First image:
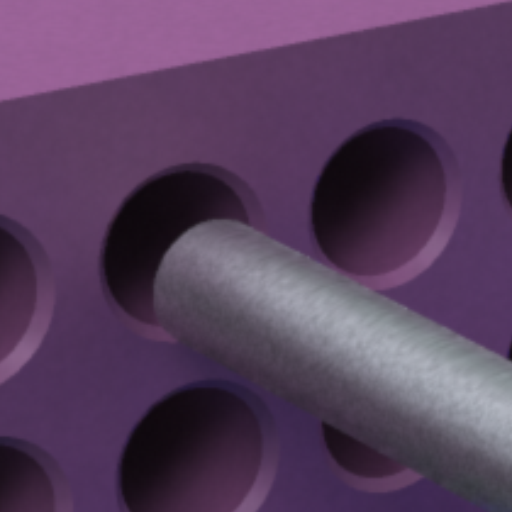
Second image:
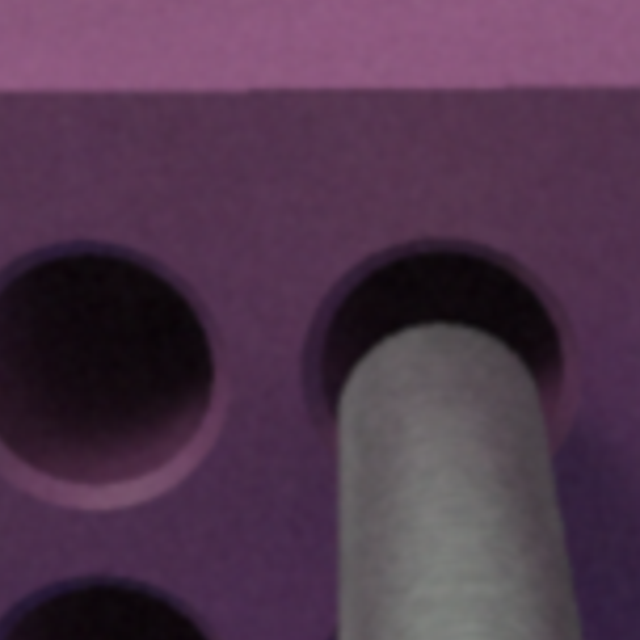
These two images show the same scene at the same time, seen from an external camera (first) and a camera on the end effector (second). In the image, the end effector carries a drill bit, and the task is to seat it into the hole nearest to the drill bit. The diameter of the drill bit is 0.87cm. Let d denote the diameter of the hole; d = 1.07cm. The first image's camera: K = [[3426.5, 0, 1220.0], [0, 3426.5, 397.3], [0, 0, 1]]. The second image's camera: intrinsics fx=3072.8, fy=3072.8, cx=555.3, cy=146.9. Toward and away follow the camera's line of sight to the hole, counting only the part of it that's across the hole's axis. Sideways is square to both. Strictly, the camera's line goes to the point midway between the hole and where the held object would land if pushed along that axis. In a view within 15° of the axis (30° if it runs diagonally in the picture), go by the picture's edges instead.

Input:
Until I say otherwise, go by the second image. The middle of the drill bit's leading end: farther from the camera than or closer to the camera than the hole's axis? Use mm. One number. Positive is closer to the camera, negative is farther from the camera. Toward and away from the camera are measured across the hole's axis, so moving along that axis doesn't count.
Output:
-1
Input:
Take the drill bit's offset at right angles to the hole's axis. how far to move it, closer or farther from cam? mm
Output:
closer, 1 mm
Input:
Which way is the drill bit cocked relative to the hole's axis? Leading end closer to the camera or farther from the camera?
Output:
closer
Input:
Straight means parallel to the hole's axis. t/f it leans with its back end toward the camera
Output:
false
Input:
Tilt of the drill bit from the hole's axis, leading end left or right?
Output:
left
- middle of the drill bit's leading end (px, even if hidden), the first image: [202, 277]
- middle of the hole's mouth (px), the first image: [184, 252]
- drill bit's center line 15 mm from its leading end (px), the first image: [345, 353]
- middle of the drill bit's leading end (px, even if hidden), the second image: [439, 413]
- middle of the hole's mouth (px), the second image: [441, 373]
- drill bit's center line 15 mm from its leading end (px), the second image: [452, 555]
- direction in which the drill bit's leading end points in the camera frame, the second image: [-0.07, -0.28, 0.96]
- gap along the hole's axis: 2 mm
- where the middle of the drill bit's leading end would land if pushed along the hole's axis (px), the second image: [441, 398]
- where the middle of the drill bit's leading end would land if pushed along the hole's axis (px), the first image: [185, 268]
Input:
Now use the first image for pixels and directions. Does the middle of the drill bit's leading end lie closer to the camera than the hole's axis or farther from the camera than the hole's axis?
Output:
farther
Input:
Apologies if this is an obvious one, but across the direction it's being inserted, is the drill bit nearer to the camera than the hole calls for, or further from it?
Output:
further
